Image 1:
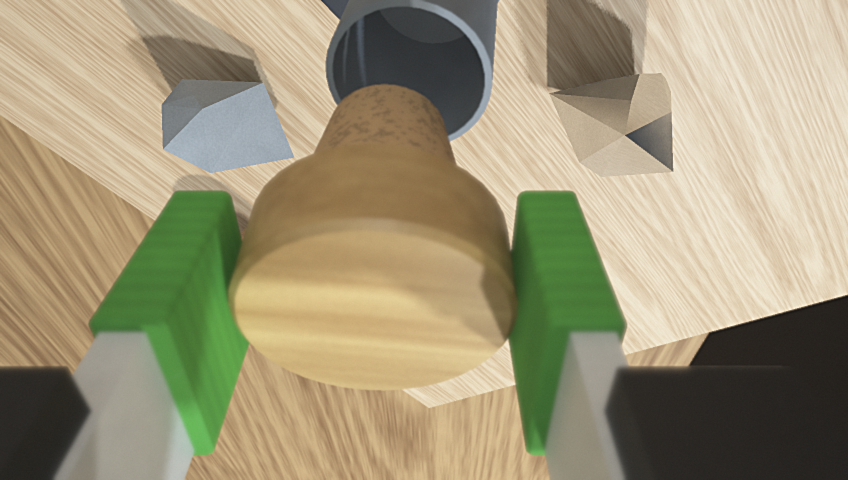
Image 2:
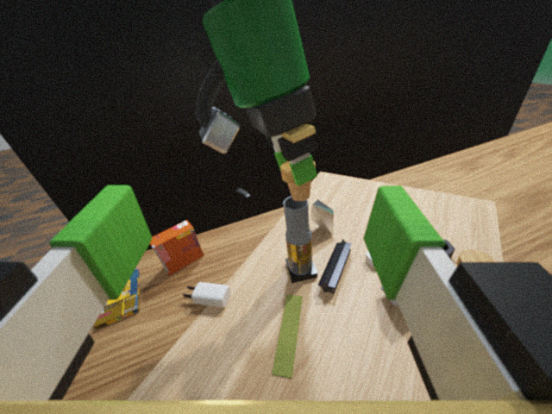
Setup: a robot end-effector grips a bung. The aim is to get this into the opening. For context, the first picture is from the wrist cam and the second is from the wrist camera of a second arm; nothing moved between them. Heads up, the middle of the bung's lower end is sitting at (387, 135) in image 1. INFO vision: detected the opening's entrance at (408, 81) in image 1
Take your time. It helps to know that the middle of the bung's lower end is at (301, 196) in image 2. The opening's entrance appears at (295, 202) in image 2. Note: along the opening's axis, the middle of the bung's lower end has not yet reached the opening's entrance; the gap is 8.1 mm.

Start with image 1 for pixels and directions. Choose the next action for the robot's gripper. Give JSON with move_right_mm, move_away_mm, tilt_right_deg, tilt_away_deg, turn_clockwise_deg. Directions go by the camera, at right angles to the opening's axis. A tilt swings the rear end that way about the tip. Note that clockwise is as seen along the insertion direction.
{"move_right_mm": 1.2, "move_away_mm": -6.9, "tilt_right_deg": -6, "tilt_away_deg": 2, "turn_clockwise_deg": 0}

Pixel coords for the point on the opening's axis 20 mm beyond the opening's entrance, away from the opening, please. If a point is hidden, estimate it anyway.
(391, 149)

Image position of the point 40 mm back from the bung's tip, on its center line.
(375, 316)

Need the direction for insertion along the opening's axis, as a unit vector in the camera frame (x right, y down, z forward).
[0.12, -0.73, 0.67]

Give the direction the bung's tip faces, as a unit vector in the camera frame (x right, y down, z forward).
[0.00, -0.74, 0.68]

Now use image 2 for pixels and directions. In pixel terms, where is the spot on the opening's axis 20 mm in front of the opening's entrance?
(294, 188)

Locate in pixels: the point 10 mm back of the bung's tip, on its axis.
(300, 189)

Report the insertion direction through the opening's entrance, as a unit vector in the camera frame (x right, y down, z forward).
[0.11, 0.80, 0.59]

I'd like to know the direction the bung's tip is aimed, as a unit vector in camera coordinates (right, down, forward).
[0.15, 0.86, 0.49]

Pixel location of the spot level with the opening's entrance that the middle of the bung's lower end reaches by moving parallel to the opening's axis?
(301, 202)

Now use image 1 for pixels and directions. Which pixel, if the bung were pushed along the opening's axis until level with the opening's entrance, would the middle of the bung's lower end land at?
(394, 109)

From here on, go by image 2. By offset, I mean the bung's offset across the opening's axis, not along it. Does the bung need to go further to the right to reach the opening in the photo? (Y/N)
N
